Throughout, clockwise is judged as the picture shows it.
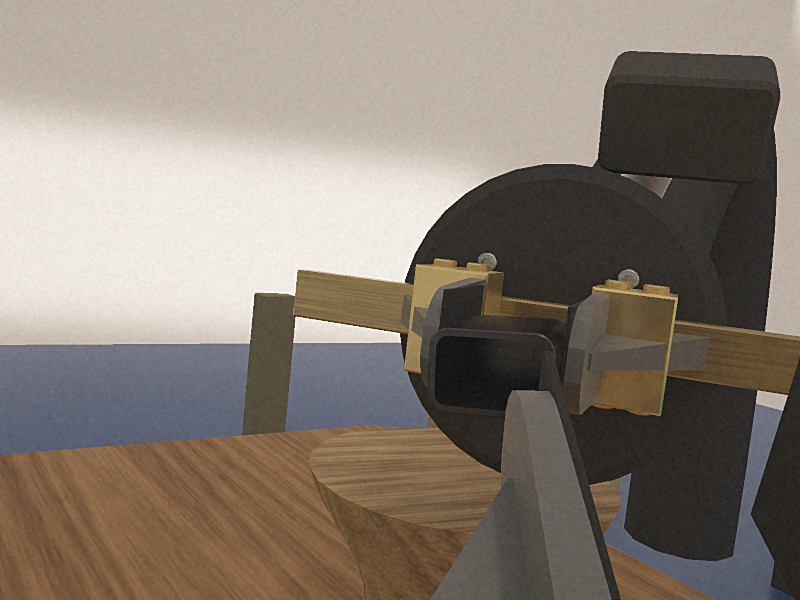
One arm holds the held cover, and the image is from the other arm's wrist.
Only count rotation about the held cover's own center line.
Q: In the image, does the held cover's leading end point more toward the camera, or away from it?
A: toward
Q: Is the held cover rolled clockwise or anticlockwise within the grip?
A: anticlockwise
